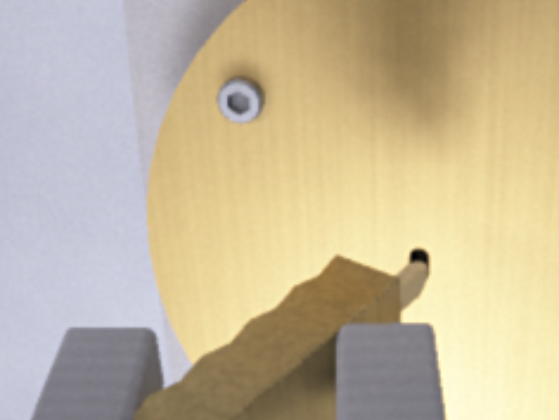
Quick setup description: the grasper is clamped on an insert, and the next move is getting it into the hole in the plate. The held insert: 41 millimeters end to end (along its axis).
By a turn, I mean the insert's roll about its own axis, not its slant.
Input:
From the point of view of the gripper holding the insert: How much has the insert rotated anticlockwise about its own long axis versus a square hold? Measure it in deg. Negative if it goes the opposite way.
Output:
1
